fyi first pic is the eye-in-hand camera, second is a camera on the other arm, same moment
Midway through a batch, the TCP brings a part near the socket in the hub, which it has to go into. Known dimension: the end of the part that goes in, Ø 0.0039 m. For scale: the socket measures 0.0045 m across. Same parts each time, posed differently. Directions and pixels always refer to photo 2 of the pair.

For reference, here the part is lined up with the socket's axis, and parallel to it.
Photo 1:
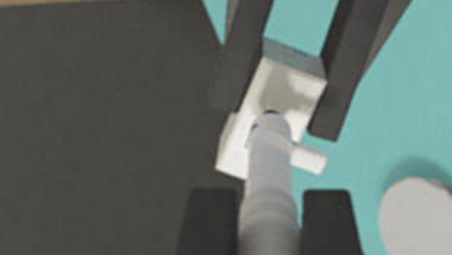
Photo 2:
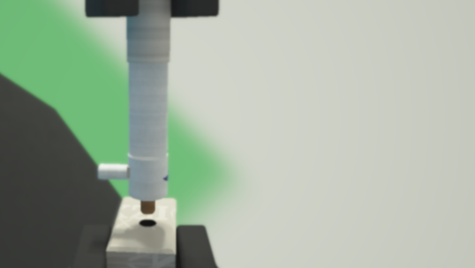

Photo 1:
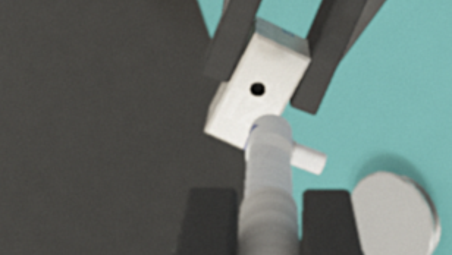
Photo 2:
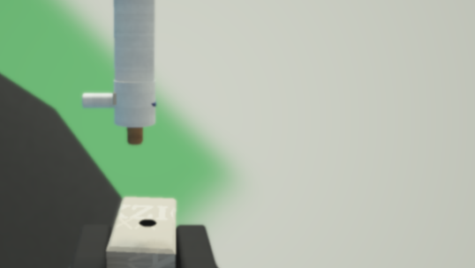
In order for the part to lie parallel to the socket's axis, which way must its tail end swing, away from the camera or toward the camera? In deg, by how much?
0°

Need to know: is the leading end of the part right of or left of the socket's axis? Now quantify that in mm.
3.3 mm left

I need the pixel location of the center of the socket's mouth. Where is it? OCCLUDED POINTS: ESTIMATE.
(147, 222)

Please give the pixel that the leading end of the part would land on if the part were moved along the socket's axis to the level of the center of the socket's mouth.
(135, 224)

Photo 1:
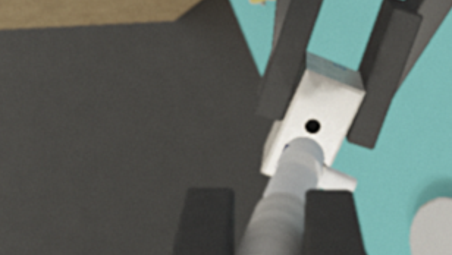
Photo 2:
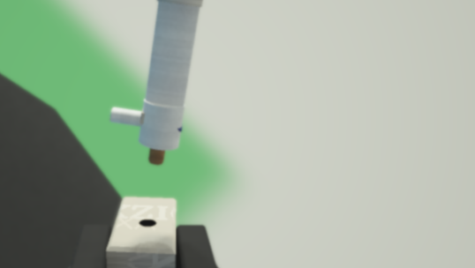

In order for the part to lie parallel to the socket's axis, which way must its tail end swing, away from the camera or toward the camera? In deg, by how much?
3° away

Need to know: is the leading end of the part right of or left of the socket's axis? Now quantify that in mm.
1.9 mm right

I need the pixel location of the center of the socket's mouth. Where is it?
(147, 222)

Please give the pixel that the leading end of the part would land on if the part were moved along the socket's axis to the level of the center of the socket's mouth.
(155, 223)

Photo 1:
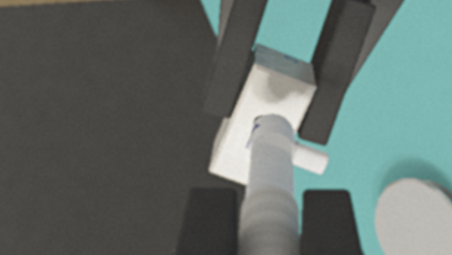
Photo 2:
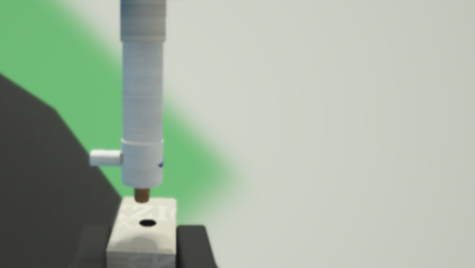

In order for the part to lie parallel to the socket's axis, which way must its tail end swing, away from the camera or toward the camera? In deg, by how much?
0°

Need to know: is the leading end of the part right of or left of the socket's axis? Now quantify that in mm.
1.5 mm left

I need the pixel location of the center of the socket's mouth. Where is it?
(147, 222)

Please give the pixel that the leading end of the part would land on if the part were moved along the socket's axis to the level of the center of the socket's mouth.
(141, 230)

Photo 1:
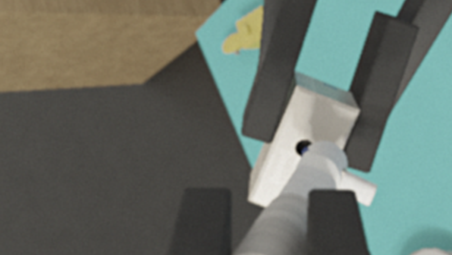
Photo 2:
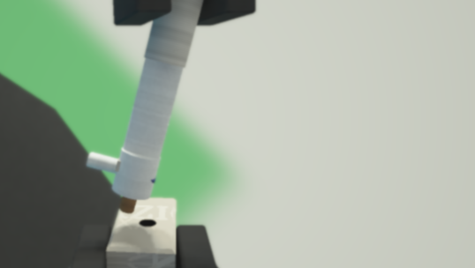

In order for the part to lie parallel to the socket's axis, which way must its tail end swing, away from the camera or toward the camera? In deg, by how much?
3° toward

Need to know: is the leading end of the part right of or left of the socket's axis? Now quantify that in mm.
5.5 mm left

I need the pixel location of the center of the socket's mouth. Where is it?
(147, 222)

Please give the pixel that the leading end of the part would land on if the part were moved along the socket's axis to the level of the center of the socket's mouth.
(126, 225)

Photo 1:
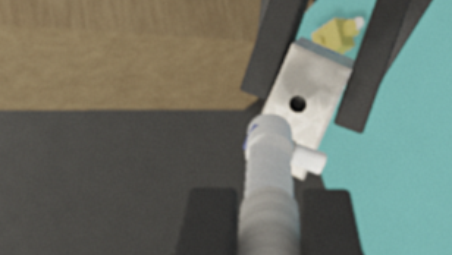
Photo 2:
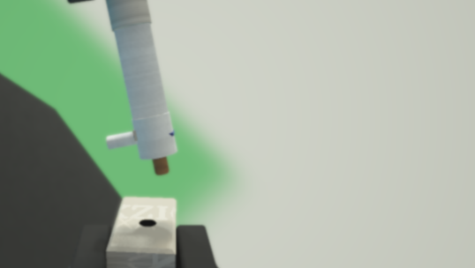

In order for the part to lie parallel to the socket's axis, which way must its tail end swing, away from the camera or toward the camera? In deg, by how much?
7° toward

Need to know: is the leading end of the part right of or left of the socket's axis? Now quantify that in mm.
3.8 mm right

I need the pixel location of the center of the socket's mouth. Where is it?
(147, 222)

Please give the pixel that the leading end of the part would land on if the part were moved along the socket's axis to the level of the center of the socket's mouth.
(162, 216)
